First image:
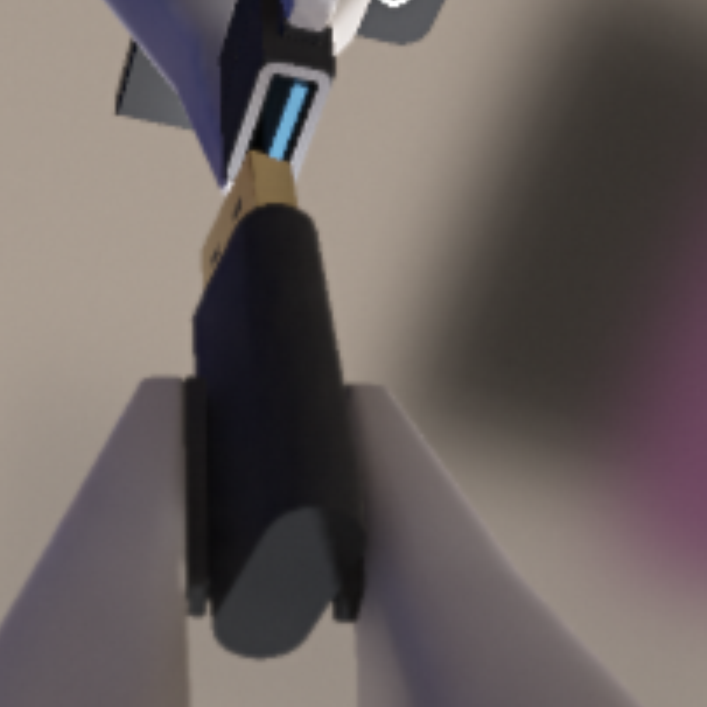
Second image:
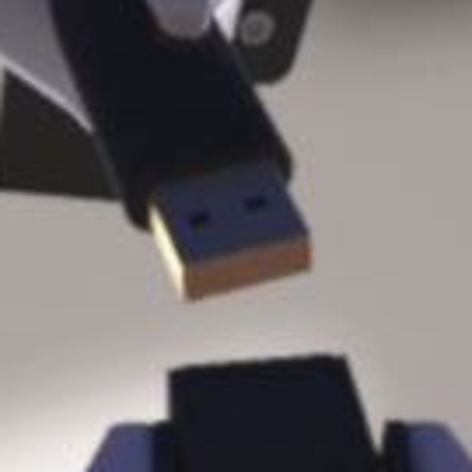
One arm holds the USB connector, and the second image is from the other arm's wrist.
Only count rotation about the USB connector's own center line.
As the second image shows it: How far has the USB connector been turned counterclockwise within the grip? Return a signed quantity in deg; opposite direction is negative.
18.7
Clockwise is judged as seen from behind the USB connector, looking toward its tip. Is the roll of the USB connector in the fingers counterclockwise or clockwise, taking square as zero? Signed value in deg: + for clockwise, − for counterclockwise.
18.7
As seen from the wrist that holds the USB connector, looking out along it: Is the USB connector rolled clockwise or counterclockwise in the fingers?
clockwise
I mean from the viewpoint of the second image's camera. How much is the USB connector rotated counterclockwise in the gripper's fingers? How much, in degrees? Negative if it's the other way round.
18.7
